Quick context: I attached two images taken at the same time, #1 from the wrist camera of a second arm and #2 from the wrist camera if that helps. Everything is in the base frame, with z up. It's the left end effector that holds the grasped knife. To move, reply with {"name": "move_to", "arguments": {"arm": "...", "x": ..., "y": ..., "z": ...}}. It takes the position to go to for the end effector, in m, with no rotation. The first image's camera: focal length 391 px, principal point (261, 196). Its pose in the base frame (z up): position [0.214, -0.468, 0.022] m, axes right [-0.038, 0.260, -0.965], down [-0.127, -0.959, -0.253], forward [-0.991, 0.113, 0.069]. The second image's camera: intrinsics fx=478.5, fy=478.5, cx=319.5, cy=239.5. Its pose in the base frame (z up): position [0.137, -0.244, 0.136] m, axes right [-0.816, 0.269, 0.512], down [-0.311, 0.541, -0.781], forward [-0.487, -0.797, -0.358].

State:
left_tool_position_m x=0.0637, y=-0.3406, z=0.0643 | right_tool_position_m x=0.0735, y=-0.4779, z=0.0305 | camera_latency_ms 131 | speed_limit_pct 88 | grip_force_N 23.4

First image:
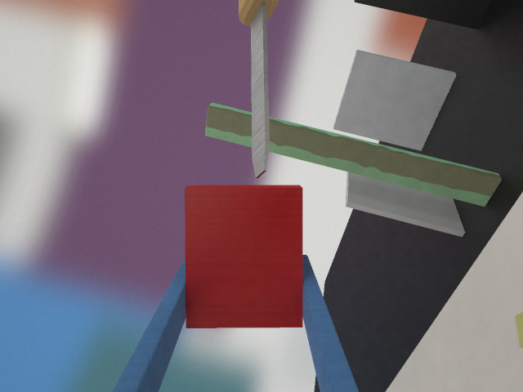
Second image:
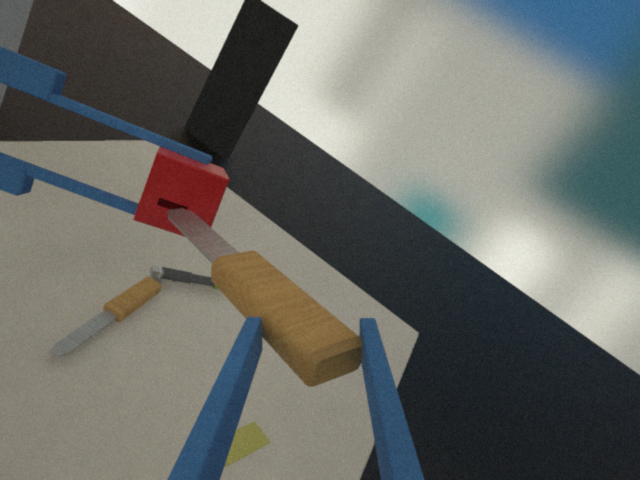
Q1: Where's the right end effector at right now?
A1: x=0.0735, y=-0.4779, z=0.0305
